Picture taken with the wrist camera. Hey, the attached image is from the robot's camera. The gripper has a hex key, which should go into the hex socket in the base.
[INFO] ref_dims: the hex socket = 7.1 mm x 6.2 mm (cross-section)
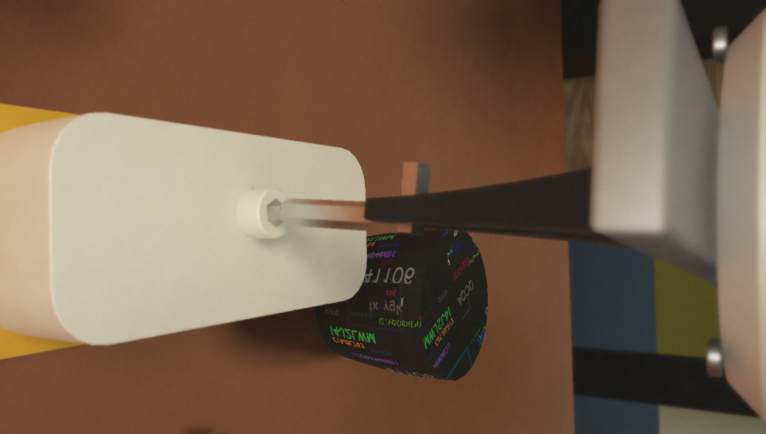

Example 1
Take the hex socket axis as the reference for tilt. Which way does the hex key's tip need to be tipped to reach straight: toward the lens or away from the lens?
Away from the lens, by 4°.
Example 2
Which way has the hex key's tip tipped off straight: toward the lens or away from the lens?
Toward the lens, by 4°.
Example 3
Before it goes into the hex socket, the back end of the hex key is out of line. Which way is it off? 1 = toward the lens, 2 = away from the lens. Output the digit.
2
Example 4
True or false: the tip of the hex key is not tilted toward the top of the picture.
False
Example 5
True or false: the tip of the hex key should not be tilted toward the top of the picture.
True
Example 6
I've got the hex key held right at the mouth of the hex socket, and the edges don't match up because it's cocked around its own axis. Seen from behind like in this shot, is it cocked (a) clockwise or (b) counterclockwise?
a
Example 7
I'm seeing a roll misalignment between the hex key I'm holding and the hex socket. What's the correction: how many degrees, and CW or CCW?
8° CCW
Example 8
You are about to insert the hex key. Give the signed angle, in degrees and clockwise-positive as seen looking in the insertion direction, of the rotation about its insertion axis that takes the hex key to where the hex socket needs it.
-8°
